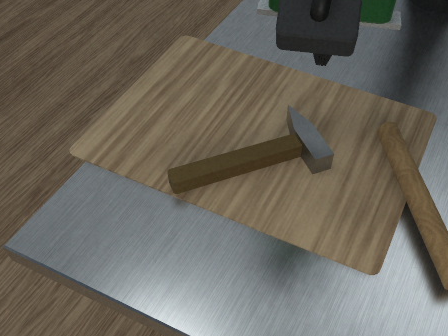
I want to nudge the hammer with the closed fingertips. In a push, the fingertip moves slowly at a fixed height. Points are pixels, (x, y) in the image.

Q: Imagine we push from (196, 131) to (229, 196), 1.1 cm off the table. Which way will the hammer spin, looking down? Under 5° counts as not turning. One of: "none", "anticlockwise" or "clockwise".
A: anticlockwise
